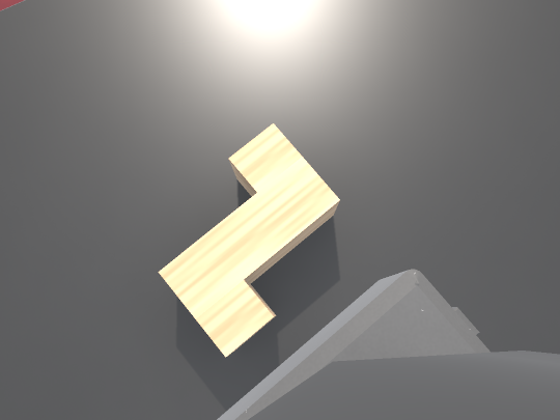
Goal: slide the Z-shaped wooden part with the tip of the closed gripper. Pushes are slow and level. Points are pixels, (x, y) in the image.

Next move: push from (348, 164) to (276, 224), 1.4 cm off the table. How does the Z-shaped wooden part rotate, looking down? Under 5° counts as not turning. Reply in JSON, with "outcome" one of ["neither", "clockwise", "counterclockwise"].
{"outcome": "neither"}
